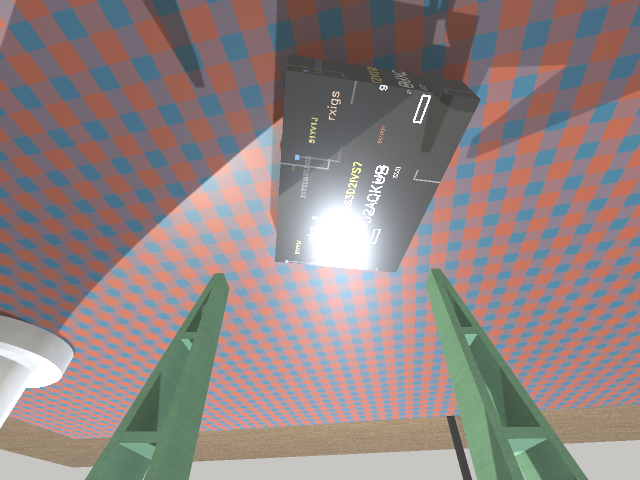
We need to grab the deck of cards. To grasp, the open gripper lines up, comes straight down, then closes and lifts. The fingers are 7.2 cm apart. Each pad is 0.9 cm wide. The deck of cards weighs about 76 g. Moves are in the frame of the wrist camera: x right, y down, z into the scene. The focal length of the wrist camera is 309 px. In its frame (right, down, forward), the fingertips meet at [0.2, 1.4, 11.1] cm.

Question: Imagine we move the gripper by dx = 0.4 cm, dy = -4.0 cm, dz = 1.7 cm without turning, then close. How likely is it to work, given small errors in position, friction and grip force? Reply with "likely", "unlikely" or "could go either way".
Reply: unlikely

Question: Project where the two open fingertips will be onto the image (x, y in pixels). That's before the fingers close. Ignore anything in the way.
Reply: [248, 178] and [423, 173]

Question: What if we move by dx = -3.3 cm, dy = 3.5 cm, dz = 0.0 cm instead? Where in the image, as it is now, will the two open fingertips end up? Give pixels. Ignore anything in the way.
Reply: [135, 377] and [335, 374]

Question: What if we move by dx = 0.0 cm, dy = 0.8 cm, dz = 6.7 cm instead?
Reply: [261, 278] and [386, 275]
